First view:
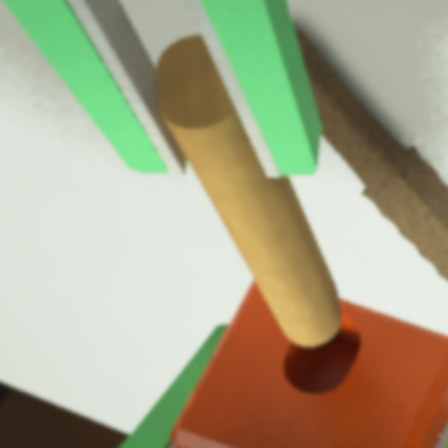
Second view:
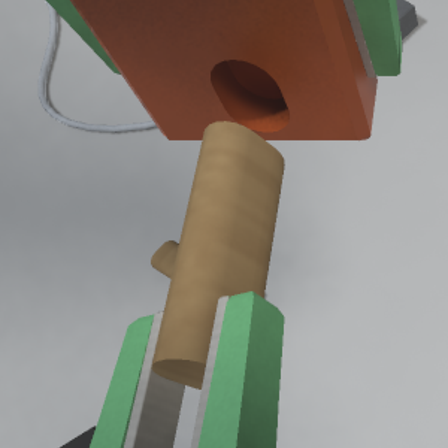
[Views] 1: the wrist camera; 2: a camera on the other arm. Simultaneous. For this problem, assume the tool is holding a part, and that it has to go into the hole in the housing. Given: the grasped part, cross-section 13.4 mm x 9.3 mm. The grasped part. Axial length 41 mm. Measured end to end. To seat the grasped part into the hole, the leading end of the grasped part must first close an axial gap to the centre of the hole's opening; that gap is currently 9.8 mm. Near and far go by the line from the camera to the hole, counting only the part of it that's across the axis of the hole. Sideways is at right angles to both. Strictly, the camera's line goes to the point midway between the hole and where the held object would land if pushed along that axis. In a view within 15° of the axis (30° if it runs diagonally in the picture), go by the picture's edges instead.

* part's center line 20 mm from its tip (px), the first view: (265, 216)
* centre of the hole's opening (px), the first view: (322, 353)
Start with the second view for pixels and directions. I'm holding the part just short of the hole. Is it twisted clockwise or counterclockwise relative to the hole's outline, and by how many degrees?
Counterclockwise, 30.7 degrees.
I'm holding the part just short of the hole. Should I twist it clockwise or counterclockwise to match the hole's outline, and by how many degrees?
Clockwise, 30.7 degrees.
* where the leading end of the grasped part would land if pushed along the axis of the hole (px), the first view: (327, 343)
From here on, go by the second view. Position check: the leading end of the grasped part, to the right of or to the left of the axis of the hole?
right
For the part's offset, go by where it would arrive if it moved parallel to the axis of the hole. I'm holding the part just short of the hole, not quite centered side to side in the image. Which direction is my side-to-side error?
Rightward.
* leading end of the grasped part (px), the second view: (245, 150)
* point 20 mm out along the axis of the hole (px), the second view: (229, 190)
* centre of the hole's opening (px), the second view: (251, 98)
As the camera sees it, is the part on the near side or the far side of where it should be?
the far side
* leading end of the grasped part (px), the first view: (310, 308)
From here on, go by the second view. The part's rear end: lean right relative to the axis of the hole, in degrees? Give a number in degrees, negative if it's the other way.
1.7
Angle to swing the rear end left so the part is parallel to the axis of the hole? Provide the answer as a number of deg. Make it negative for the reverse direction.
1.7
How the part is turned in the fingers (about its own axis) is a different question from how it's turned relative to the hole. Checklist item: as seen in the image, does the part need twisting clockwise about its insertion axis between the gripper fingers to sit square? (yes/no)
Yes
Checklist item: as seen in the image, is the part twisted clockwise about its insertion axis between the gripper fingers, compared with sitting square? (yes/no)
No
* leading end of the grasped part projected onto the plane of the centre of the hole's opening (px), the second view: (255, 107)
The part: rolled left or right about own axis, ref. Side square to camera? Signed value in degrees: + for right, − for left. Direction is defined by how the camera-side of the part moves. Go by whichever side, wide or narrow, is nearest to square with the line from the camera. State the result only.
30.8
